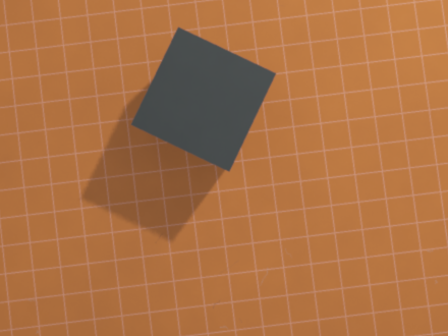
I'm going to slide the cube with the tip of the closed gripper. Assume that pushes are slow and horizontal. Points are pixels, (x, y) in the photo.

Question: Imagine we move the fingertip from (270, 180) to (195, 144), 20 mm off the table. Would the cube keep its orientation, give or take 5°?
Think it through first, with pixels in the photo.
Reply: In the photo, it goes mostly left.
The center of mass is at (205, 102).
The push's line passes below the center of mass.
Pushing left, below the center of mass, turns it clockwise.
Answer: No.
